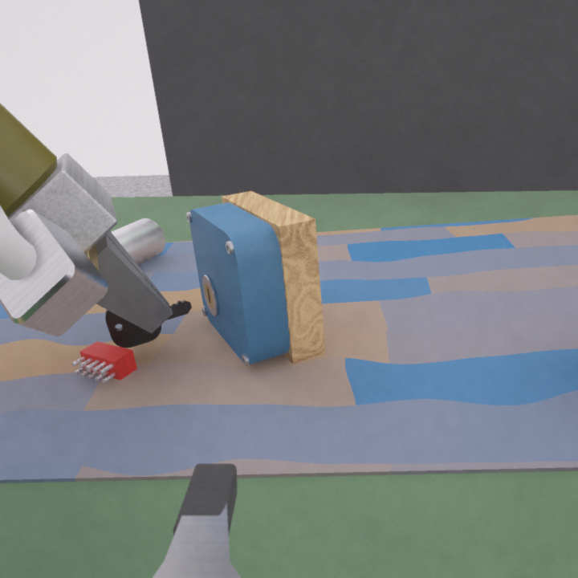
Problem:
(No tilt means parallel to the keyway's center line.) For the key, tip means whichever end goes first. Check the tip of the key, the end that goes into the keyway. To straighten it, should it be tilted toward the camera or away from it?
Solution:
Away from it
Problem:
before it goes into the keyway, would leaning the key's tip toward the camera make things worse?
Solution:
yes
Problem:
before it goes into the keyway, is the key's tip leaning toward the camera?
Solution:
yes
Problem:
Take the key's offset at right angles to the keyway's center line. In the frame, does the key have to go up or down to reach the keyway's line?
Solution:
It has to go up in the frame.
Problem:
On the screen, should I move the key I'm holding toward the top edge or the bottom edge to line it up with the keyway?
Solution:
top
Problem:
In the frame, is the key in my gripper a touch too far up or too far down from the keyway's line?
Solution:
down
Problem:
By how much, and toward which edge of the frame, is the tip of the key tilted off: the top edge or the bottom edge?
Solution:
2° toward the top edge
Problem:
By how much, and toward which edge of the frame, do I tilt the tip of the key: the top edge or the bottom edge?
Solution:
2° toward the bottom edge
